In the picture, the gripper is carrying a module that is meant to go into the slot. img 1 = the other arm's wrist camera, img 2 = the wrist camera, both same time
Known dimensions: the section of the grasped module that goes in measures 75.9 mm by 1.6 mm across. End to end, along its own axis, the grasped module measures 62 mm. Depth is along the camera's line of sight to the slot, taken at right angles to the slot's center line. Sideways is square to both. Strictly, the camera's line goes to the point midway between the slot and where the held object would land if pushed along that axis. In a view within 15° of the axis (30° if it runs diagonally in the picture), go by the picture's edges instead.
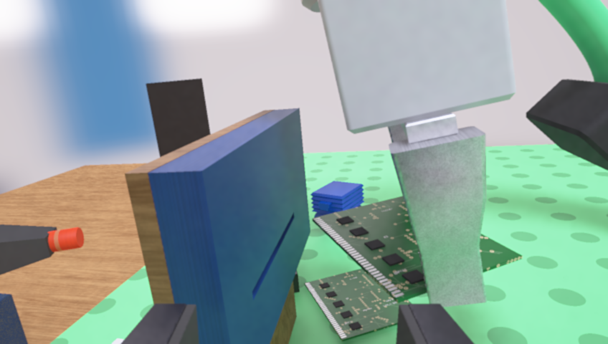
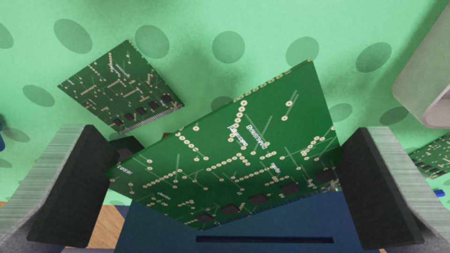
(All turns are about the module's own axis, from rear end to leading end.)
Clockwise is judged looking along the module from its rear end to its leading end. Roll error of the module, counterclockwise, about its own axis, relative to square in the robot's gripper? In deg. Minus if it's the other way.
5
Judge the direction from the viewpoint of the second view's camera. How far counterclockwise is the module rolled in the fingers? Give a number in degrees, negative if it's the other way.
5
